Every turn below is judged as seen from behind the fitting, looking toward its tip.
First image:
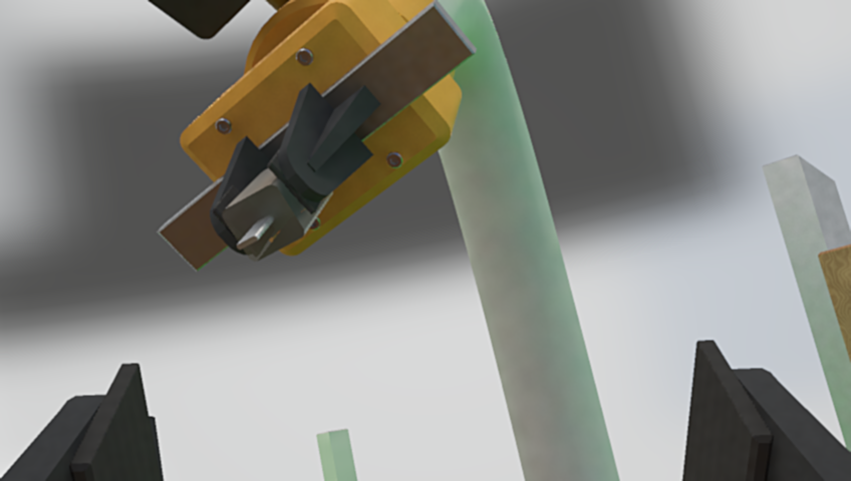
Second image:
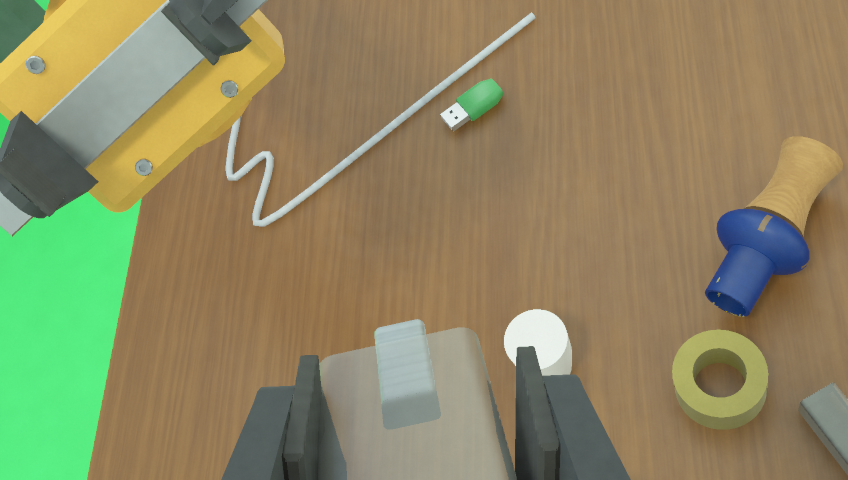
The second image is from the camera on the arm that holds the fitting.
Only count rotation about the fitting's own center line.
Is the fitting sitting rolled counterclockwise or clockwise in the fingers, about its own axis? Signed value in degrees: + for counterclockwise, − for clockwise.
9
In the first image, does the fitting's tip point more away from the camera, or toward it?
Toward
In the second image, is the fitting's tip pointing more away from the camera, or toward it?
Away
